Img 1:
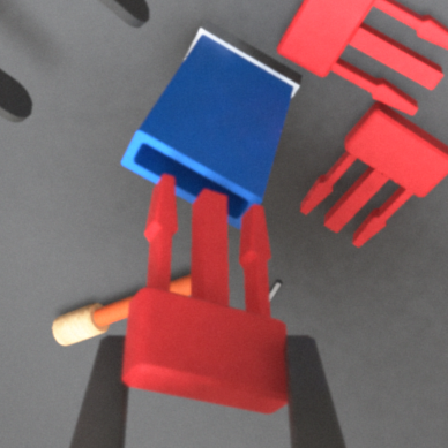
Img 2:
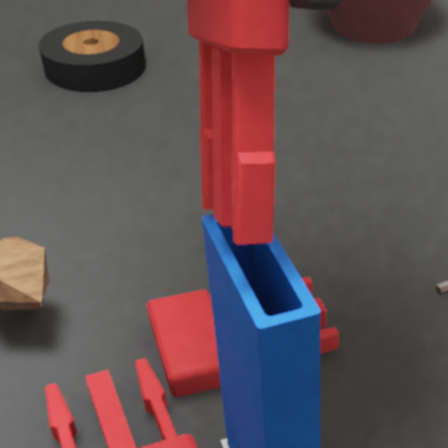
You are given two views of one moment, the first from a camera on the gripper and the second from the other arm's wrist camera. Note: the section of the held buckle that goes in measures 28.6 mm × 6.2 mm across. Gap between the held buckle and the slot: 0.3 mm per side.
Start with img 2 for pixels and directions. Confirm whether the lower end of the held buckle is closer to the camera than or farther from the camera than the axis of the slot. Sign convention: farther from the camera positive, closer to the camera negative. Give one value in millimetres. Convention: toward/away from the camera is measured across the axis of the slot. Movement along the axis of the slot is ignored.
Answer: 4.5

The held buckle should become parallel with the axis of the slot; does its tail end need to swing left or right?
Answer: Left

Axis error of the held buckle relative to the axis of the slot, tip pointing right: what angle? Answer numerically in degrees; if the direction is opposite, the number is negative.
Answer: -4.0

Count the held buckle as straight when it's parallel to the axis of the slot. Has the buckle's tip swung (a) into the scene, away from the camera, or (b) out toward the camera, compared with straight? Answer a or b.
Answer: b

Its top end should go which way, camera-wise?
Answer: Toward the camera.

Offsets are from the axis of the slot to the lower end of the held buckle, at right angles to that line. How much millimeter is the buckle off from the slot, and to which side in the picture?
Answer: 3.4 mm to the left

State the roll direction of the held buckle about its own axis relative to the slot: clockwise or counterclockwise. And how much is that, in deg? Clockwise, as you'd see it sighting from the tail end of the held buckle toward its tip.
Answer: Clockwise, 2.2°

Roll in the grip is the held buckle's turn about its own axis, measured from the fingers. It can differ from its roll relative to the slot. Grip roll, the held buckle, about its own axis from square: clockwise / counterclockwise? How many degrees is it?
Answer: Clockwise, 27.1°
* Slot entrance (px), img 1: (191, 181)
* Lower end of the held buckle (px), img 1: (209, 198)
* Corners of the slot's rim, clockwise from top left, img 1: (142, 140), (250, 201), (237, 220), (131, 161)
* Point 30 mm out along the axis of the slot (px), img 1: (155, 259)
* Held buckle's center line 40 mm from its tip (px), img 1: (209, 359)
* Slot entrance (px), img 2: (257, 261)
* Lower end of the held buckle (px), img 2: (235, 223)
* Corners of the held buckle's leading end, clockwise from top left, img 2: (201, 206), (233, 204), (273, 242), (236, 244)
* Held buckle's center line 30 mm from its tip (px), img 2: (234, 43)
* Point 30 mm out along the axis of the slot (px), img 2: (247, 106)
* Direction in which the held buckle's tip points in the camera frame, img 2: [-0.05, 0.92, 0.38]
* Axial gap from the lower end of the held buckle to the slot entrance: 5.3 mm
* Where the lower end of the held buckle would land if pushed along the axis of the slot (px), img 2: (237, 247)
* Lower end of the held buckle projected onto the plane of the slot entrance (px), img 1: (214, 186)

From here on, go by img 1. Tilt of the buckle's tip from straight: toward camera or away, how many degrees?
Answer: Toward, 12.1°
